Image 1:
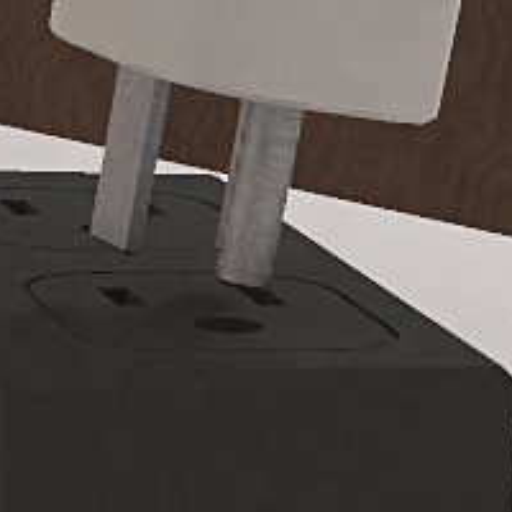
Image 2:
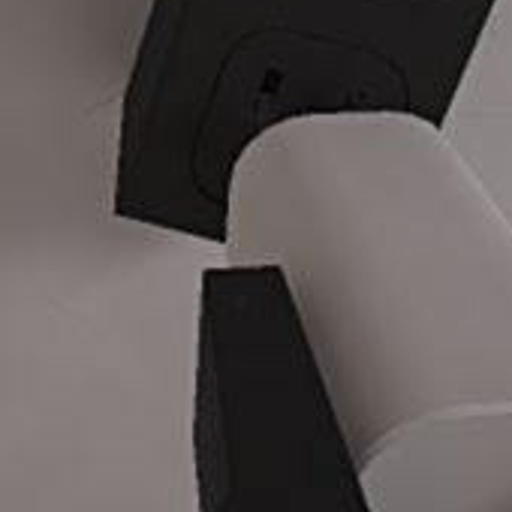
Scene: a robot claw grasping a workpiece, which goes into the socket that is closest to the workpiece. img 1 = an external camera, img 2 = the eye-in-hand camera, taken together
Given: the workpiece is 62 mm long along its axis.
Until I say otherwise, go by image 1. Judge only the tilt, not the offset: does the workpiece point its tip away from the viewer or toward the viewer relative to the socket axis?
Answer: Toward
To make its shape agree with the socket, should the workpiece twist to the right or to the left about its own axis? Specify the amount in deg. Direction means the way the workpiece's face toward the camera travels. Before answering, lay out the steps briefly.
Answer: Across its tip, its midline runs from [135, 260] to [276, 275]
Matched to the socket, that would run from [127, 255] to [284, 280]
So it's rolled about 15° to the right
=> 15° left
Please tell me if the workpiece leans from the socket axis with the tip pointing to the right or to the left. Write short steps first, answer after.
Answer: Tip at [207, 268]
20 mm back along its center line: [249, 40]
If it were straight, that would be at [215, 35]
The difference has a component of 34.3 px to the right
At about 11.94 px/mm, that's 34.3 / 11.94 = 2.9 mm
Its rear end leans asin(2.9 / 20) = 8° that way, so its tip points to the left
=> Left
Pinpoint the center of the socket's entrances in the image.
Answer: [208, 309]
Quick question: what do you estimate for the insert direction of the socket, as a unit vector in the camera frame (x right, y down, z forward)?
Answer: [-0.10, 0.94, 0.32]
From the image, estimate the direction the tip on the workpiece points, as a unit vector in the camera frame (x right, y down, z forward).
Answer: [-0.23, 0.94, 0.27]
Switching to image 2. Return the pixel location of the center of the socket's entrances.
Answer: [298, 132]
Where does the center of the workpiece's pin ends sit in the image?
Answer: [302, 139]
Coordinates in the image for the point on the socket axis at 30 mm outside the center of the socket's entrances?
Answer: [332, 259]
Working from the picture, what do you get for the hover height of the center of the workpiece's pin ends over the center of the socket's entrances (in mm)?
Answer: 3.5
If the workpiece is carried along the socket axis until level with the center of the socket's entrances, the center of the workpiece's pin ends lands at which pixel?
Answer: [299, 127]
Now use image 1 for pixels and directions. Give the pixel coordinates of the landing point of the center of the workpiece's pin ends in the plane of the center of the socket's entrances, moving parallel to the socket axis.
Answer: [205, 307]
